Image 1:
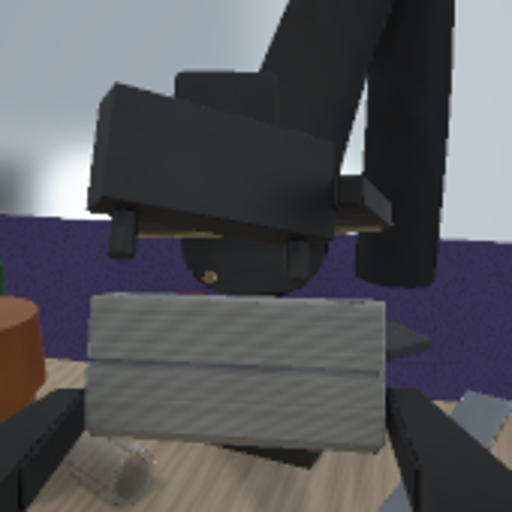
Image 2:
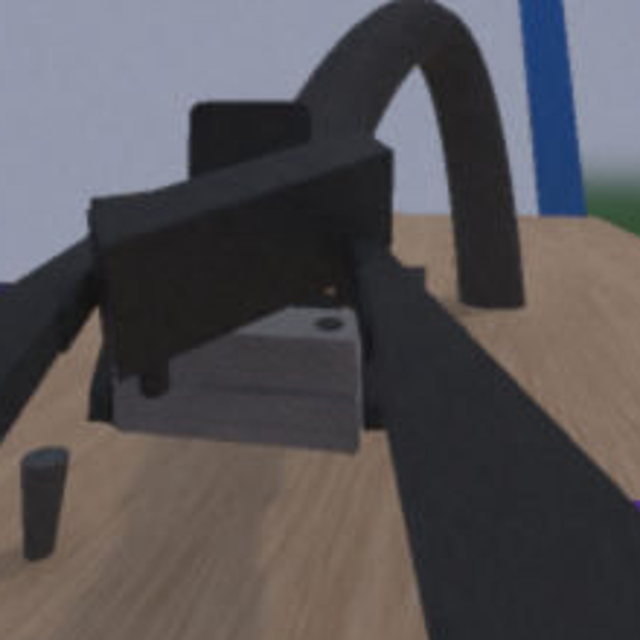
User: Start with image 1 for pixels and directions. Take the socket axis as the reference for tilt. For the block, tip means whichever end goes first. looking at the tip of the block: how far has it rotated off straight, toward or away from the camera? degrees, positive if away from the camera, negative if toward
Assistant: -15°
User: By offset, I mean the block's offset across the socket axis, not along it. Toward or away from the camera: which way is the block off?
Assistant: Away from the camera
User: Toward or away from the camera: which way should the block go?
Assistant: Toward the camera
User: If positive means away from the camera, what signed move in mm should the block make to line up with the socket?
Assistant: -17.3 mm
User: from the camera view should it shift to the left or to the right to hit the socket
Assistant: to the right
